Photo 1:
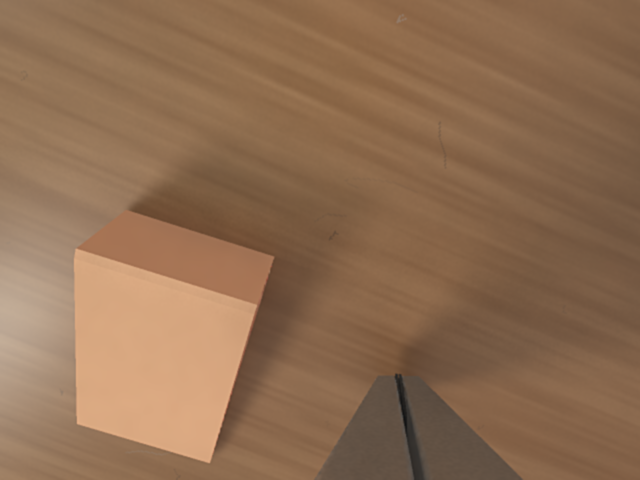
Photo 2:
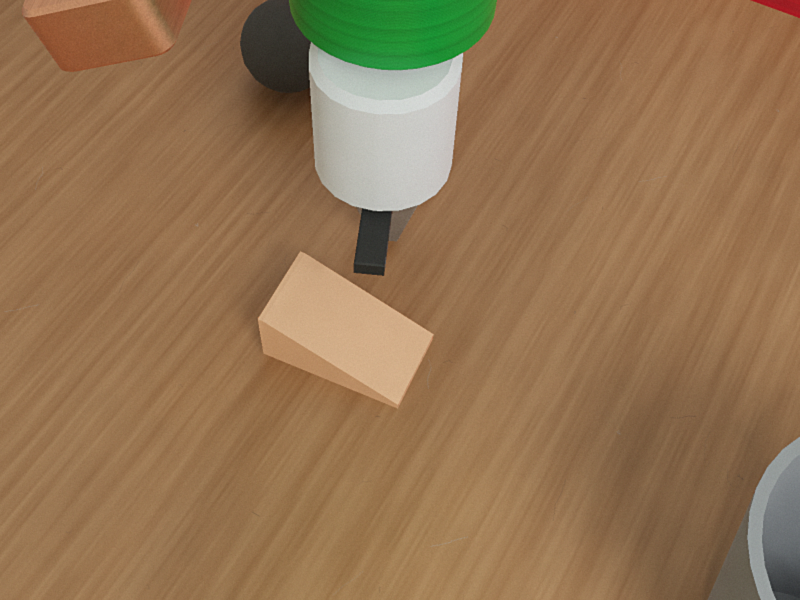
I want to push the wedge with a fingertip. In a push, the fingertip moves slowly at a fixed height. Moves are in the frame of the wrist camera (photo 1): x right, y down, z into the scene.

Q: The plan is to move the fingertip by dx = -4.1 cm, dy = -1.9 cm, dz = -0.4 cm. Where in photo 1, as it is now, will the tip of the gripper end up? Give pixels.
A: (214, 311)

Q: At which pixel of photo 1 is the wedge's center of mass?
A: (168, 332)

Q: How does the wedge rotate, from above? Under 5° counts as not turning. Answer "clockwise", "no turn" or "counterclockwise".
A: counterclockwise
